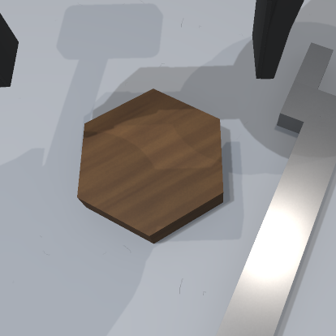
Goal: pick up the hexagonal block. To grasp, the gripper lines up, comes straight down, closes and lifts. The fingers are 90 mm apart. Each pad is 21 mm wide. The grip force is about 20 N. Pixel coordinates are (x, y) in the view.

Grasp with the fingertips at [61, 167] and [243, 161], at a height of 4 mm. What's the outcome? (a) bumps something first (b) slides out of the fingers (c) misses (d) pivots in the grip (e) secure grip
e
